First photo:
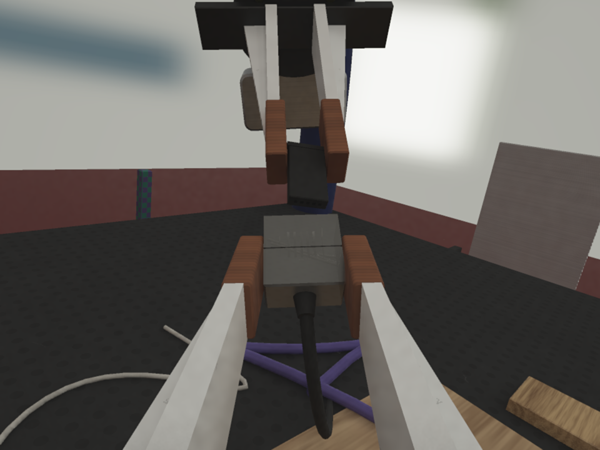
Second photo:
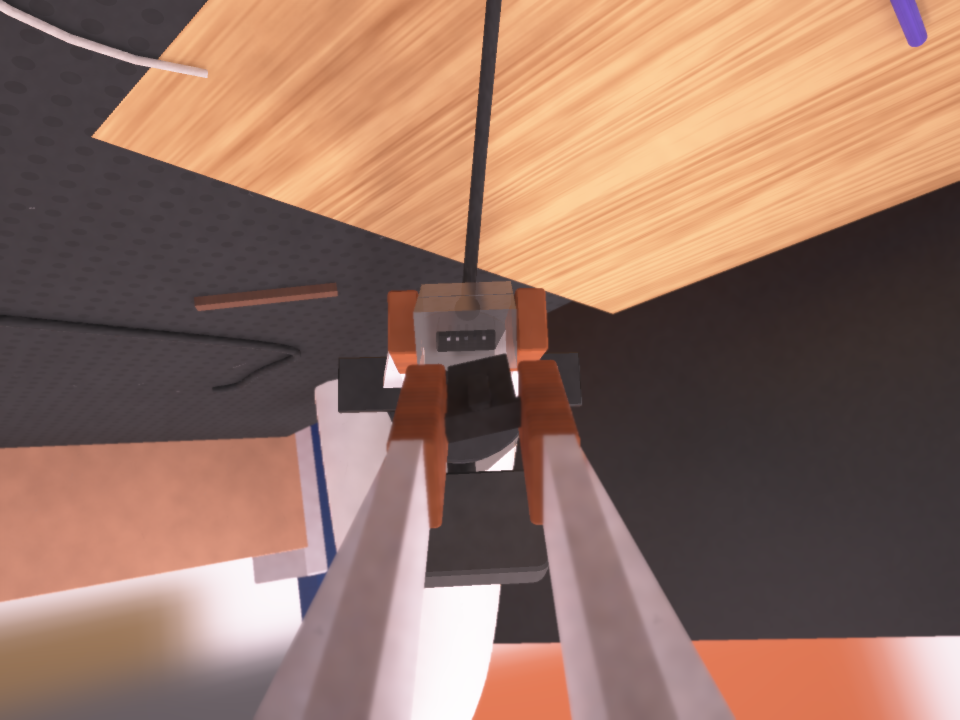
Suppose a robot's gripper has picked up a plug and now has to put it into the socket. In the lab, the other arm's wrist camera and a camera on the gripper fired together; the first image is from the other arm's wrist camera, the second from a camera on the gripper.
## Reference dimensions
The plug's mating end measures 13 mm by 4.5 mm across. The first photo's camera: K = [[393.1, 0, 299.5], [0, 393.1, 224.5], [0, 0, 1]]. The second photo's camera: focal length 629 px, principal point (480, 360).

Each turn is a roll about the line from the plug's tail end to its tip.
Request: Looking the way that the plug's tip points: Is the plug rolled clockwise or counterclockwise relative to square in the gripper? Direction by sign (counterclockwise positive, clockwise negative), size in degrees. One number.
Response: 11
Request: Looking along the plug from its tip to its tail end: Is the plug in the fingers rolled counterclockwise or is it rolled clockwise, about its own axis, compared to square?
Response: Clockwise
